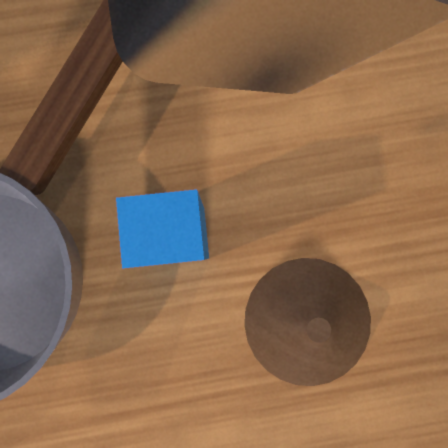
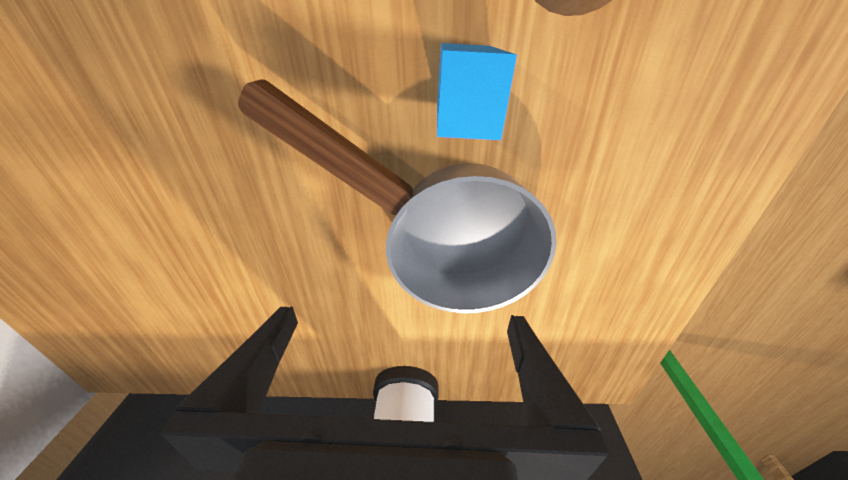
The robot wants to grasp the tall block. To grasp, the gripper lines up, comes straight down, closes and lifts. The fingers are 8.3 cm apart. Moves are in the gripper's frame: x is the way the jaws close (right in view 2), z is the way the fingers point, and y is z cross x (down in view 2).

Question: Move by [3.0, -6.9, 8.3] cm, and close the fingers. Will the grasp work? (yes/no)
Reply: yes

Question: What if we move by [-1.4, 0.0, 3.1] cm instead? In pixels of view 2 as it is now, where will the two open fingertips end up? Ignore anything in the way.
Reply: [292, 263] and [466, 269]

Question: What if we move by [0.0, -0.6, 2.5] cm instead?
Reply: [314, 262] and [500, 268]
